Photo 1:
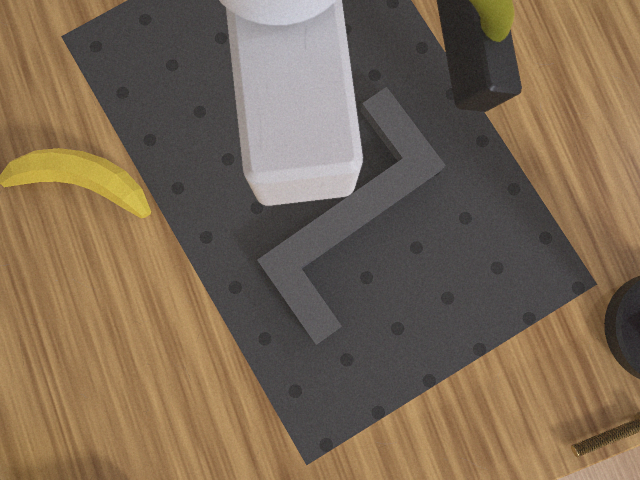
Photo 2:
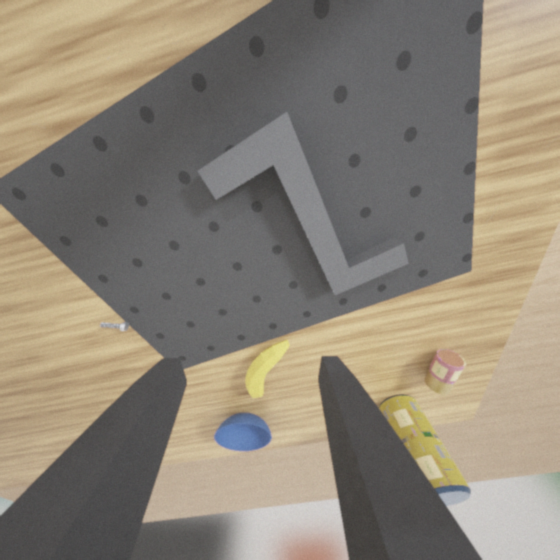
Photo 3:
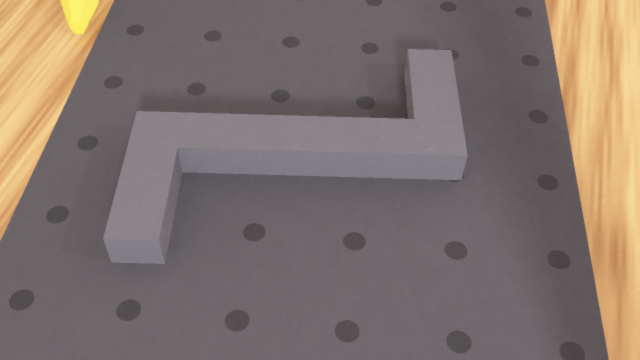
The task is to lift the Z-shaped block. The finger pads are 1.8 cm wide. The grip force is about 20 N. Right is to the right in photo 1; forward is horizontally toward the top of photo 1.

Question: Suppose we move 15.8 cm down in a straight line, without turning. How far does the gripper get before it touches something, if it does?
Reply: About 14.4 cm
